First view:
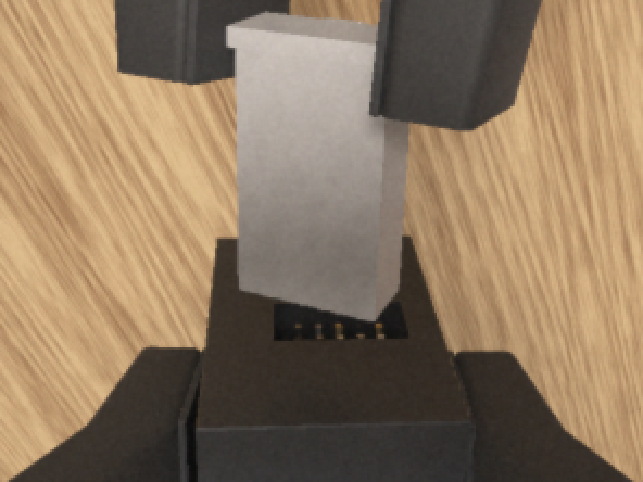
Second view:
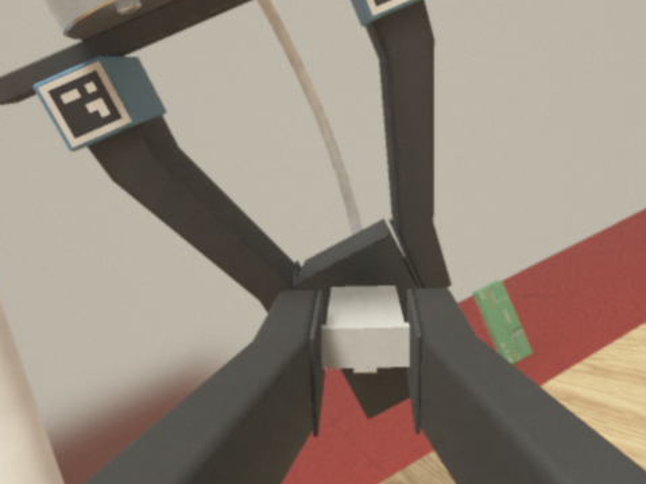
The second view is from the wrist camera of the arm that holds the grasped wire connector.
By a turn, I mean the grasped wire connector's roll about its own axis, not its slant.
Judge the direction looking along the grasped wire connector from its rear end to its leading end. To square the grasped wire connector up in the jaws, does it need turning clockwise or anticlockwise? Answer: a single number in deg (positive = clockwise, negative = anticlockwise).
0
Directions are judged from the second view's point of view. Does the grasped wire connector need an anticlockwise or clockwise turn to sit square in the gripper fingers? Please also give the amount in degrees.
0 degrees
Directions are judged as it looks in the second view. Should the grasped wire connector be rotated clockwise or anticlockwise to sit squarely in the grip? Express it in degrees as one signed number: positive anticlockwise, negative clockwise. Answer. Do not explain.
0
